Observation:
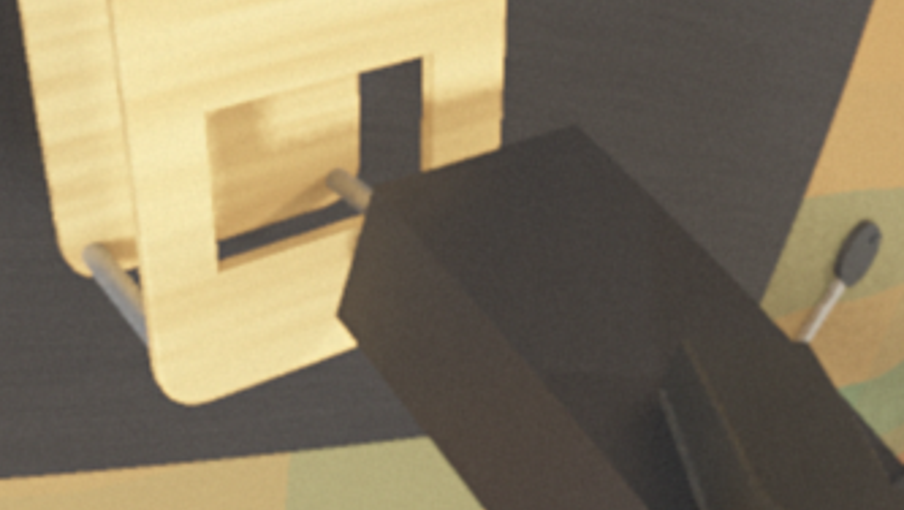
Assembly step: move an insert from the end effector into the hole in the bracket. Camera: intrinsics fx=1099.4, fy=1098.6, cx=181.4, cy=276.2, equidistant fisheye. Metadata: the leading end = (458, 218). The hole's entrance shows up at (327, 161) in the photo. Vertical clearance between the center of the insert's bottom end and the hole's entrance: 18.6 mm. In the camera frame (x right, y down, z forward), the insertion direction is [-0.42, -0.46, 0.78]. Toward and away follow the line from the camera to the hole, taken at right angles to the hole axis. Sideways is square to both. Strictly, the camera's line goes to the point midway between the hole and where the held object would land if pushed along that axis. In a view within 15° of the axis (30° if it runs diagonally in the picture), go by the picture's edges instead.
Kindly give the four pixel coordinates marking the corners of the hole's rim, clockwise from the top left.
(203, 112), (434, 52), (431, 203), (217, 273)
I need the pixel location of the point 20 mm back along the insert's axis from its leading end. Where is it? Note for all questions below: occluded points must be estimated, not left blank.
(545, 315)
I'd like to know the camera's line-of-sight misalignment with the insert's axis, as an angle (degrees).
62.0
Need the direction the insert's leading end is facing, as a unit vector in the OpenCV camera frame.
[-0.47, -0.68, 0.57]
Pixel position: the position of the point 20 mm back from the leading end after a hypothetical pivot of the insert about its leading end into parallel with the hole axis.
(549, 283)
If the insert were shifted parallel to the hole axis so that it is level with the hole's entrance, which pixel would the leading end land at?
(385, 167)
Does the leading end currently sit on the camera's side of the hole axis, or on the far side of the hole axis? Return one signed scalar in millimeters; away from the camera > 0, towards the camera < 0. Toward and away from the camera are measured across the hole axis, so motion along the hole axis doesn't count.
10
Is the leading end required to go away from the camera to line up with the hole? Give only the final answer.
no
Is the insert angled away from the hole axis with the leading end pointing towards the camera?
yes
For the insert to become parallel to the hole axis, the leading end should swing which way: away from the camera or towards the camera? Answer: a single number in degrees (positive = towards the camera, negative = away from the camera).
-14.3
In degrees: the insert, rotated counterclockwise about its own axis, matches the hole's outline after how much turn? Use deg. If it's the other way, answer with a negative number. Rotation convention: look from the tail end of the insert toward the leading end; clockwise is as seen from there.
3.2
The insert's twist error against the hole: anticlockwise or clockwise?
The twist error is clockwise.
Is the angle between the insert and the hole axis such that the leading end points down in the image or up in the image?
up
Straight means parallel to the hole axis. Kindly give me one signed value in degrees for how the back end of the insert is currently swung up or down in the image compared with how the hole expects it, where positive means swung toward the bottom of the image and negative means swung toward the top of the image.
+10.4°
